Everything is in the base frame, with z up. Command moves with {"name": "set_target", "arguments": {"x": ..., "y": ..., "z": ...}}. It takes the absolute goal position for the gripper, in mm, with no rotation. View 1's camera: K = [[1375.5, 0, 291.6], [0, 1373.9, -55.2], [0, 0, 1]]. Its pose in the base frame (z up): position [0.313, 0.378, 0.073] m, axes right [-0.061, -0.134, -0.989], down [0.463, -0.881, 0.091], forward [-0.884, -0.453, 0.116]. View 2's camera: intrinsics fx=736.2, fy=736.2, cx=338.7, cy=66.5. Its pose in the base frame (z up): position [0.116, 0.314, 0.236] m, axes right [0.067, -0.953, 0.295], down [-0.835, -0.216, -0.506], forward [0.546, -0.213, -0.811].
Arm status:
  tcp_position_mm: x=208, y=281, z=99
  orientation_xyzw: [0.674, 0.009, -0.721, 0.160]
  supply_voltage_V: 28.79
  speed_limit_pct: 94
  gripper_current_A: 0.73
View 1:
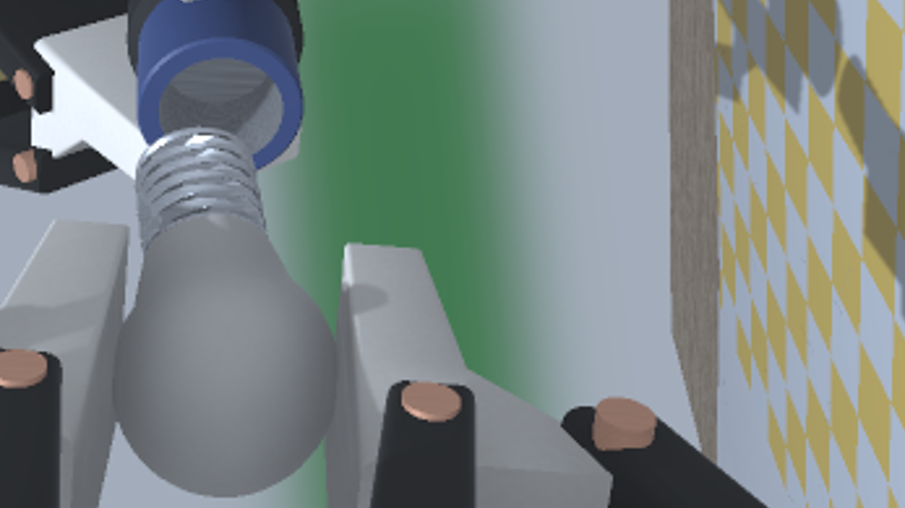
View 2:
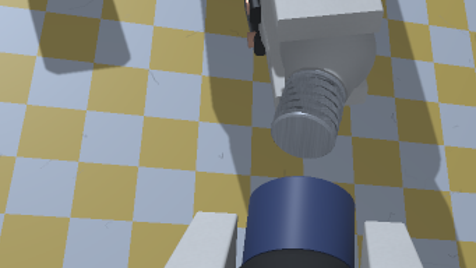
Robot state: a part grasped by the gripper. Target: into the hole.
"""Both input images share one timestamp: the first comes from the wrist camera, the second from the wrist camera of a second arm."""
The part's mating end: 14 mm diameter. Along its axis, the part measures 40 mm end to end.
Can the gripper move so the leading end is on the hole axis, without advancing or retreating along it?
{"name": "set_target", "arguments": {"x": 207, "y": 279, "z": 96}}
